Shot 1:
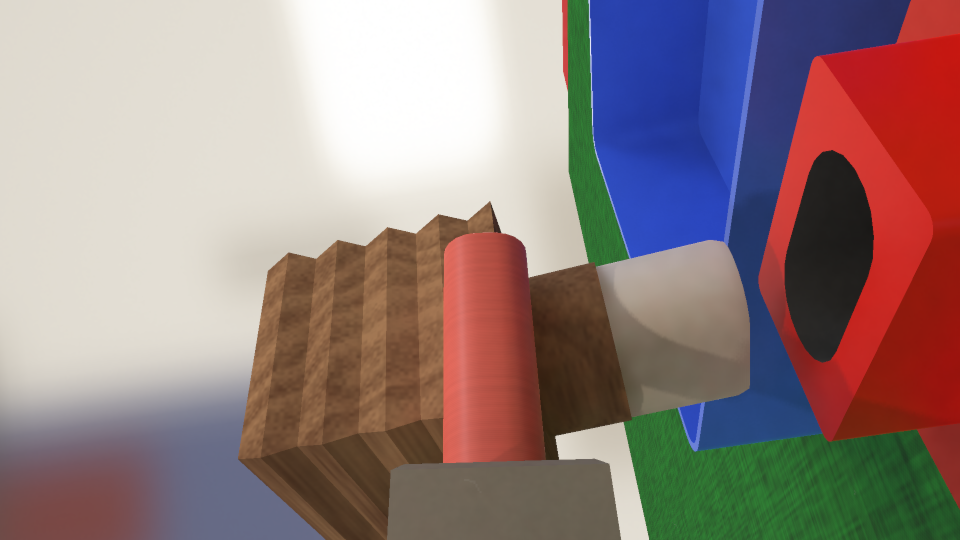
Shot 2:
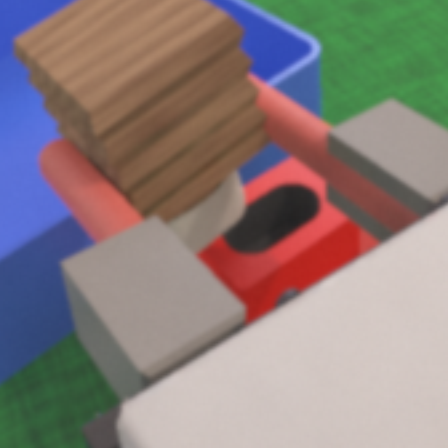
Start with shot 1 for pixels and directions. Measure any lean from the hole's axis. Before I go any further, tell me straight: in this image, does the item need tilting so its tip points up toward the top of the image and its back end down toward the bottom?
No
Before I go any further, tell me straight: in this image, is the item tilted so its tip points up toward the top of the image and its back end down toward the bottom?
Yes
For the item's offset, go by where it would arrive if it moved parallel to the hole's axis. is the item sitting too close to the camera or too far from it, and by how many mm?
too far from the camera, 19 mm
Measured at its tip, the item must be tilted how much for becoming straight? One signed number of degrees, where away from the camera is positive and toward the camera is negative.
+7°
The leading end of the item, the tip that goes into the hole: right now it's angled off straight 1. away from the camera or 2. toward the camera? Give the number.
2
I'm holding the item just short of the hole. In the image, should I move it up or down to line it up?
up
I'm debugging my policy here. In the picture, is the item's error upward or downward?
Downward
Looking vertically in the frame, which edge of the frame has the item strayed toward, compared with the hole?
The bottom edge
